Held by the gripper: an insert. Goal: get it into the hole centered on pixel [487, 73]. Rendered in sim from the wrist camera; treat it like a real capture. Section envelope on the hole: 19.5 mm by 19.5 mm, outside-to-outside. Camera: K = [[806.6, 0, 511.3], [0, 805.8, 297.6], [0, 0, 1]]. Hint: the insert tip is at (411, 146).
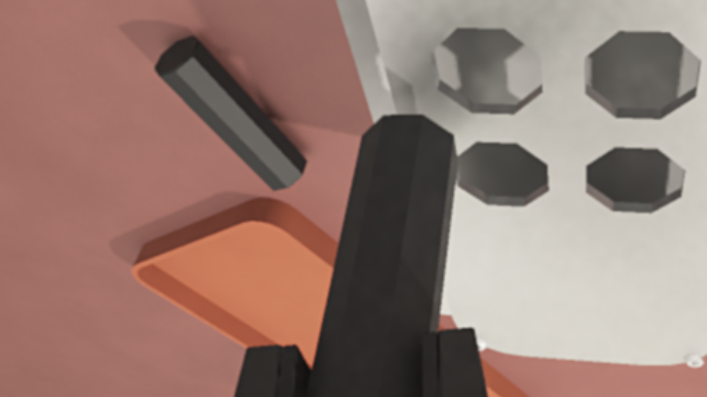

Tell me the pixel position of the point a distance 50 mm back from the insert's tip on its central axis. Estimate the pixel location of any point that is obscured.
(371, 385)
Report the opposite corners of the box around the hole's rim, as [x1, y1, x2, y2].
[431, 27, 542, 114]
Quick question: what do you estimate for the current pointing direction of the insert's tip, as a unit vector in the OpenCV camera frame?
[0.05, -0.82, 0.57]
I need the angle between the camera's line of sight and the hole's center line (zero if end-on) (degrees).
42.7 degrees
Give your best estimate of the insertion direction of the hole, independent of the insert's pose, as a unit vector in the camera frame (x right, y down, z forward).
[0.13, -0.84, 0.53]
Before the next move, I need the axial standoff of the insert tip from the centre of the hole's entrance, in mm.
8 mm
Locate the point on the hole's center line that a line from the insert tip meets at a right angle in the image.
(479, 106)
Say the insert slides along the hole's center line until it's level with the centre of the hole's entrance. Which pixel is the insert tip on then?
(419, 114)
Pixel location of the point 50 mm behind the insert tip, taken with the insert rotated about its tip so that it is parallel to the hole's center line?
(345, 388)
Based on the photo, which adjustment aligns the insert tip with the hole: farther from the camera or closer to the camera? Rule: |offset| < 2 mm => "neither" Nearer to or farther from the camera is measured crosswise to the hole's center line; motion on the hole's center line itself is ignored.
Closer
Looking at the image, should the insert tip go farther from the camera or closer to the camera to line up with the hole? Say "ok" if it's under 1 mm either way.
Closer
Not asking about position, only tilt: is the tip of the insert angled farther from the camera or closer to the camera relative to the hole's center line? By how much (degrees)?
Farther, 3.1 degrees
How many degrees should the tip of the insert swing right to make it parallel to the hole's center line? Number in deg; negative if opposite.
4.3
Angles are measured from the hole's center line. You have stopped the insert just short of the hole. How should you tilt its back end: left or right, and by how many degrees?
Left, 4.3°
